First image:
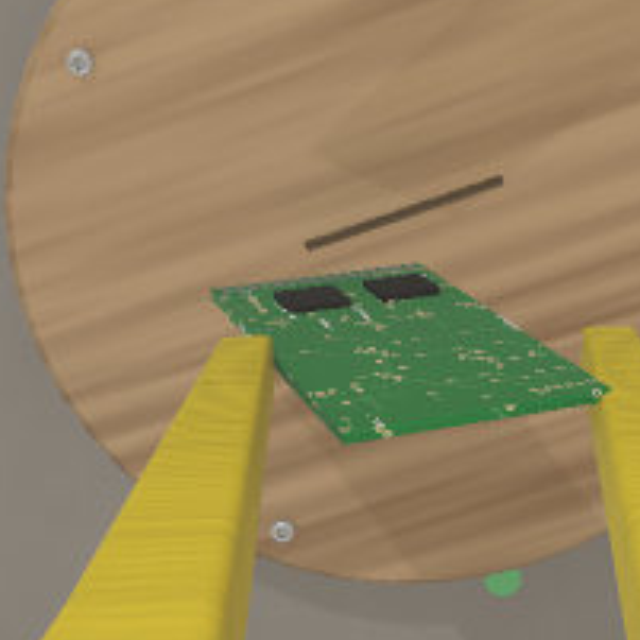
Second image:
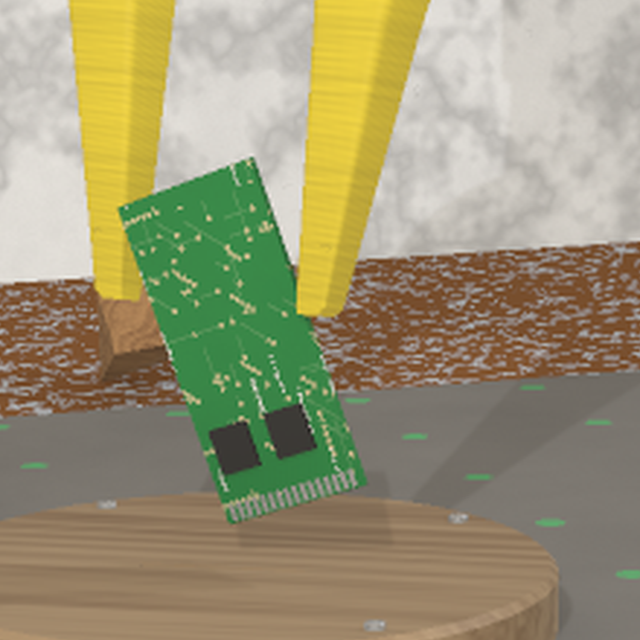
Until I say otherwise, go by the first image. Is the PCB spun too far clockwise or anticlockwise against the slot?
clockwise
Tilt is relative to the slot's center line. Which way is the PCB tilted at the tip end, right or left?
Left
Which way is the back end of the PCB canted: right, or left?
It's canted right.
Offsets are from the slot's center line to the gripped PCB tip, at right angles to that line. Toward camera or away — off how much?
9 mm away from the camera.
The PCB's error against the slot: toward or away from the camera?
Away
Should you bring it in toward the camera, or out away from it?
In toward the camera
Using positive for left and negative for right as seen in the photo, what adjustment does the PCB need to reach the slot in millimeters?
-13 mm
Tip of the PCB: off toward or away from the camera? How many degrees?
Away, 6°
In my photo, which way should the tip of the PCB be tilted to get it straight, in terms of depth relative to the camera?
Toward the camera
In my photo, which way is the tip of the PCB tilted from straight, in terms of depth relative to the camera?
Away from the camera
